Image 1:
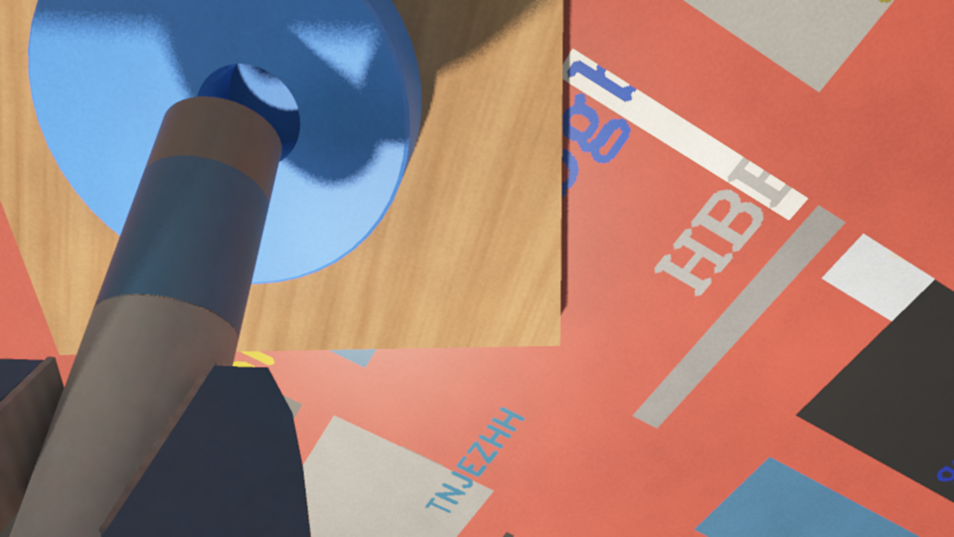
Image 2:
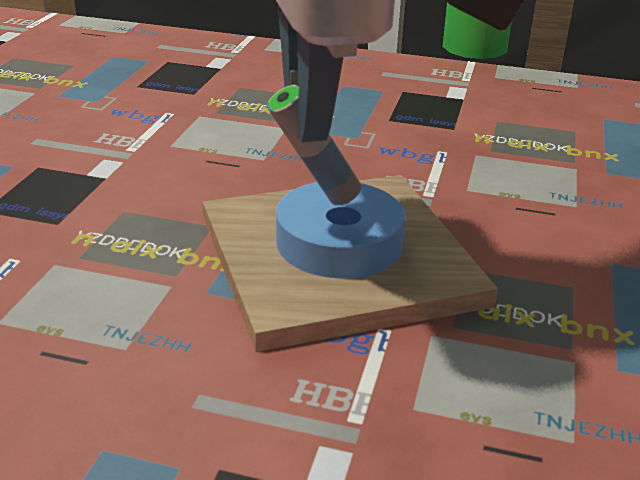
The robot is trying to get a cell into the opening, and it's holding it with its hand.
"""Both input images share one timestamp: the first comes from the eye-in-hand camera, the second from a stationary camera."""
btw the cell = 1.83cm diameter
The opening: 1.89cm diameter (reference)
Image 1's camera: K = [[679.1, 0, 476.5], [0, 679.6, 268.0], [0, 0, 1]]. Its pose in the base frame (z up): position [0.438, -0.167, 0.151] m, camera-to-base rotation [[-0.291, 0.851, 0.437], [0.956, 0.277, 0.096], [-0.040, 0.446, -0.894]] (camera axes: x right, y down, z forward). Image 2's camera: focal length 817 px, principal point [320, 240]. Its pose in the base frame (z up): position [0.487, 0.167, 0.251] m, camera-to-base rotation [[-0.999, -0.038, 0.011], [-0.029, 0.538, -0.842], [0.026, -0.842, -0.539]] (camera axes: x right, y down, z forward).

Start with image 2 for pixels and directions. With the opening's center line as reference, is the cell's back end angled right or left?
Left
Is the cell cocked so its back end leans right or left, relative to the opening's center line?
Left
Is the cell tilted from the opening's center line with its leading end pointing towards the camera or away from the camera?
Away
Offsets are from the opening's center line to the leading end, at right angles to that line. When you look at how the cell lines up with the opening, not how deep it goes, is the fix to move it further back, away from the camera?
Yes
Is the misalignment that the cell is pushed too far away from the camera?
No
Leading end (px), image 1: [223, 137]
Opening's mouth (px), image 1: [248, 117]
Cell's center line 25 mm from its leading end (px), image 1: [185, 268]
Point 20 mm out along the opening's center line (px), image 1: [203, 149]
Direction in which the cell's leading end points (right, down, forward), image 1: [0.02, -0.84, 0.54]
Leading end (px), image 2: [345, 193]
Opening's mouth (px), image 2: [343, 215]
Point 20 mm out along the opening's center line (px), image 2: [345, 182]
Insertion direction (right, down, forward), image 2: [-0.03, 0.84, 0.54]
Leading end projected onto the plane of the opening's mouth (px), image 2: [344, 216]
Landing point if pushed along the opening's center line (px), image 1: [253, 115]
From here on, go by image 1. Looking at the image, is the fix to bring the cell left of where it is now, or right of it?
The fix is to bring it left.
